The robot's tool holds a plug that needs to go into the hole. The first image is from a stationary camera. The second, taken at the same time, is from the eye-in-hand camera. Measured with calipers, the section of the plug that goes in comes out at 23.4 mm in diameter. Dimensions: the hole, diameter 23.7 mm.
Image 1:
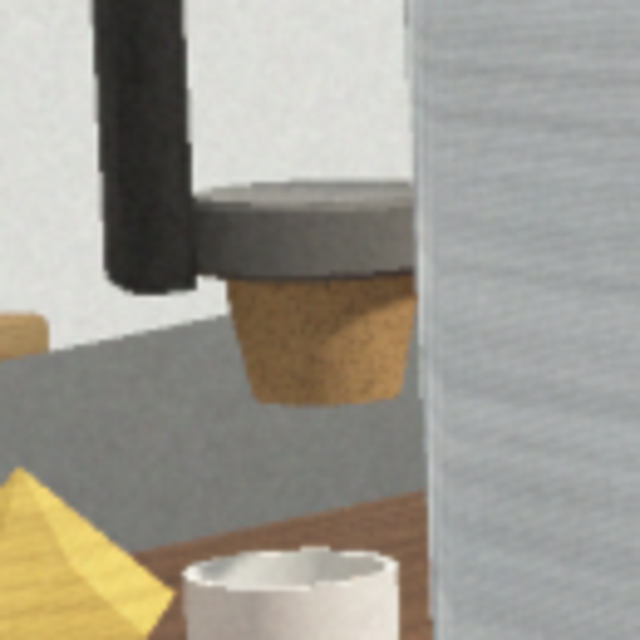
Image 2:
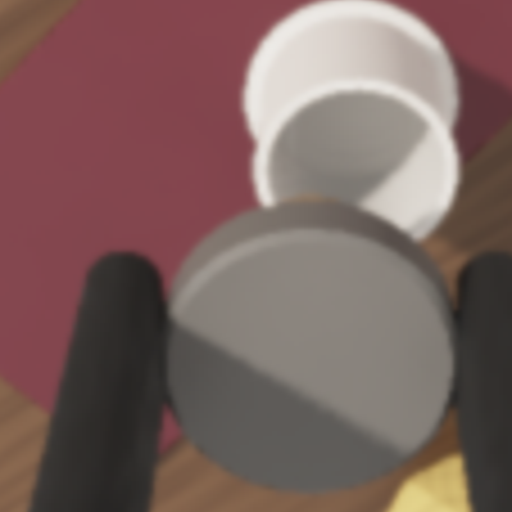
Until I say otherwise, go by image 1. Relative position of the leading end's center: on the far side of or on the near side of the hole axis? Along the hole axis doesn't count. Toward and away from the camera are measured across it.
far side
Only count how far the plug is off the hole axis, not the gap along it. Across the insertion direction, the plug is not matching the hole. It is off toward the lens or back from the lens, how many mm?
Back from the lens, 4 mm.
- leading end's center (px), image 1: (327, 395)
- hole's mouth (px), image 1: (290, 568)
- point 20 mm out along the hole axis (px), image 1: (283, 408)
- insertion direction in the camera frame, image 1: [0.02, 0.98, 0.18]
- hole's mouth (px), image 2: (356, 171)
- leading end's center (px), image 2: (309, 263)
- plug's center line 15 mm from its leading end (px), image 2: (309, 323)
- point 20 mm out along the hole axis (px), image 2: (359, 239)
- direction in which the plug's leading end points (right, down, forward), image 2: [0.00, -0.33, 0.94]
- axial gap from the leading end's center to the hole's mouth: 21 mm
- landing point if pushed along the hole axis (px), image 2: (309, 191)
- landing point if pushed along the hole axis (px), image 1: (334, 561)
